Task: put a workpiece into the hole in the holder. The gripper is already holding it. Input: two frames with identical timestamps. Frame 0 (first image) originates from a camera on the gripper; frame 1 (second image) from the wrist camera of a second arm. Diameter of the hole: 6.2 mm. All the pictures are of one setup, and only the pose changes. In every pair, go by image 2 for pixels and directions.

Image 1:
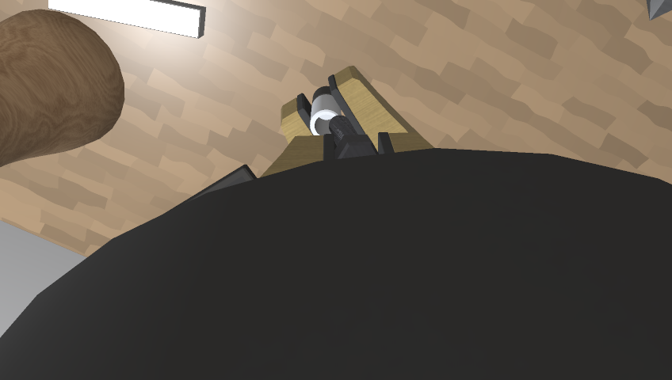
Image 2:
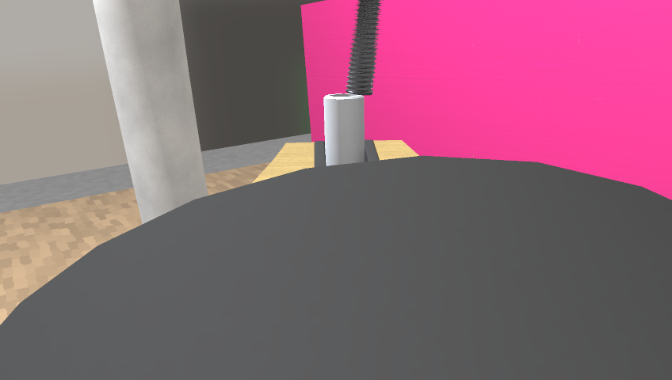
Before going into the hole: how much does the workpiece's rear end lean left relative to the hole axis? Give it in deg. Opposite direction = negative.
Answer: -7
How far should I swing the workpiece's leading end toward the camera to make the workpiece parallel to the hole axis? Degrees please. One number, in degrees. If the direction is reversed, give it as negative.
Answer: +3
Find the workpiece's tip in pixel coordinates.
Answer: (359, 93)
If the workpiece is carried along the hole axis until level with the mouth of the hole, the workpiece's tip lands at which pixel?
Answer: (359, 95)
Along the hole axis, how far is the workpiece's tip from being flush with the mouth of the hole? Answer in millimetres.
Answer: 0.5 mm

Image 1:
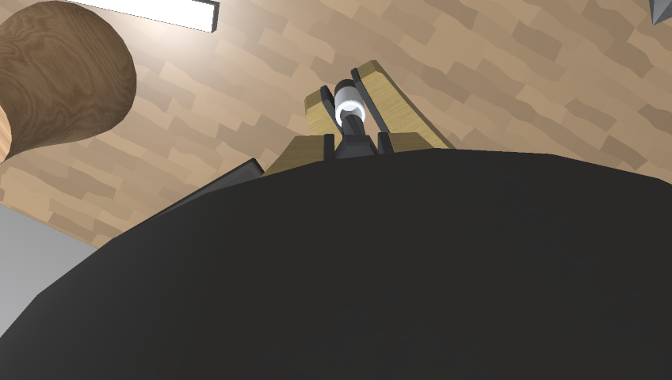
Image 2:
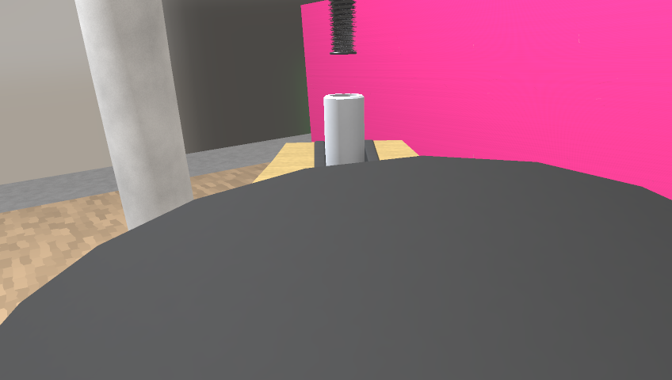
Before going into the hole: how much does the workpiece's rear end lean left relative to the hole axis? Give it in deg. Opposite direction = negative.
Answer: 0
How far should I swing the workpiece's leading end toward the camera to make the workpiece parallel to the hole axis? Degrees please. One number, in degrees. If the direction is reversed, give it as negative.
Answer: 0
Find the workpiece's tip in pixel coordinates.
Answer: (343, 54)
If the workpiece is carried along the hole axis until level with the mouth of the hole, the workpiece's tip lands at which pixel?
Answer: (343, 95)
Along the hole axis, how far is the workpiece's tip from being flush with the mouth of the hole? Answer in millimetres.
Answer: 8.5 mm

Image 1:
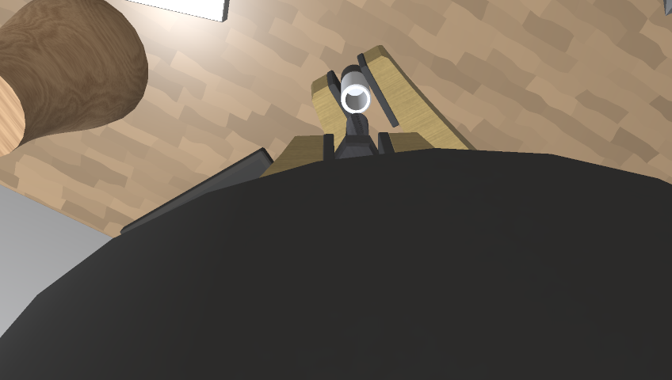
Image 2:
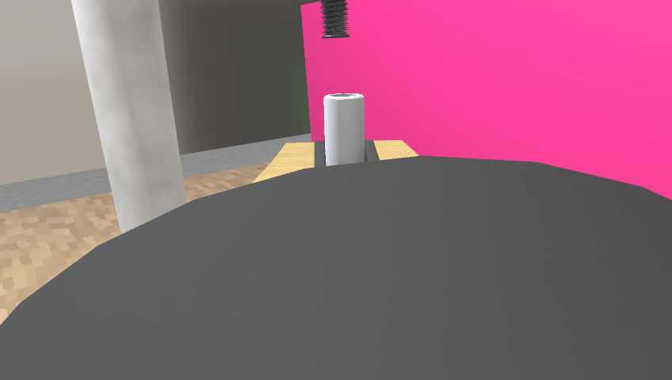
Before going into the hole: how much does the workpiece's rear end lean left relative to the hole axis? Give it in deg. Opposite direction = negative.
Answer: +2
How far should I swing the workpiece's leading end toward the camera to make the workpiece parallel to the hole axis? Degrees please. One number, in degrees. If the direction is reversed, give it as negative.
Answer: 0
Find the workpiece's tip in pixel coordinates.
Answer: (335, 37)
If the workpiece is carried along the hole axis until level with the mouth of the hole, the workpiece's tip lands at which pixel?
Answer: (337, 96)
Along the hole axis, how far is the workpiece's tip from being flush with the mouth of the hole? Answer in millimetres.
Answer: 11.8 mm

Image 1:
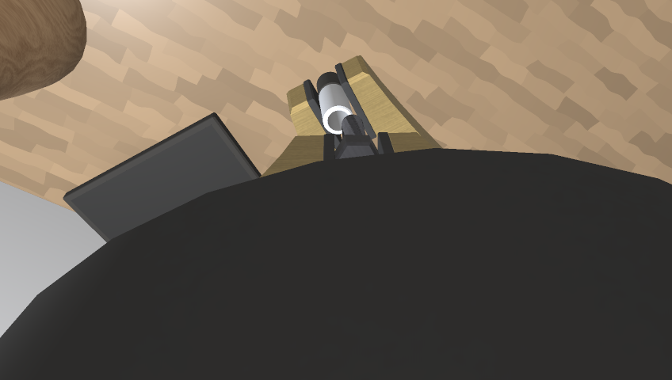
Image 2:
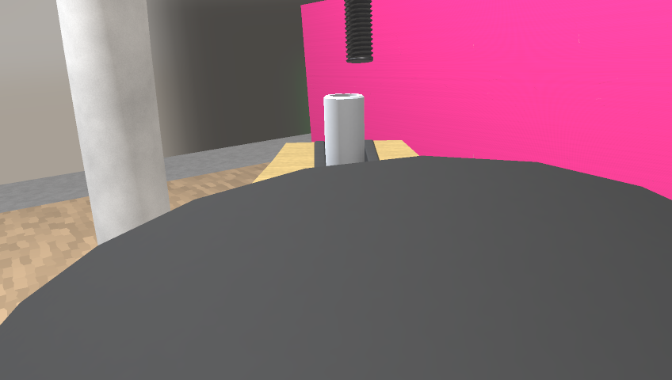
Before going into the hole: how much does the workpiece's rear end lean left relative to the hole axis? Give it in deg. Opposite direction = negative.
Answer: +1
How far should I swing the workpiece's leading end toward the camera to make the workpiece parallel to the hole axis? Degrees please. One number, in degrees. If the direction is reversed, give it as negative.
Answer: -9
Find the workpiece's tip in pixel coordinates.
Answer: (359, 61)
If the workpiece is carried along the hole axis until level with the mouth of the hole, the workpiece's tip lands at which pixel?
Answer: (360, 94)
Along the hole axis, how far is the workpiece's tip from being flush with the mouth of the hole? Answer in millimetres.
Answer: 7.0 mm
